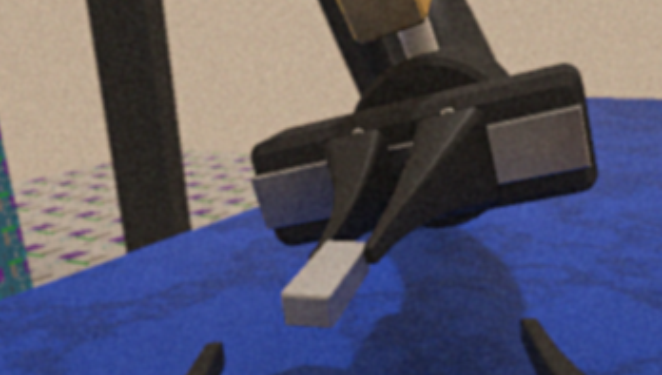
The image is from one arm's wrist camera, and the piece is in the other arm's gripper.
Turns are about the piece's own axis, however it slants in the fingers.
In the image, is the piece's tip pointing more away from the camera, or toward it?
toward

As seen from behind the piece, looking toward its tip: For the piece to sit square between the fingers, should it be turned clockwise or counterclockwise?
clockwise
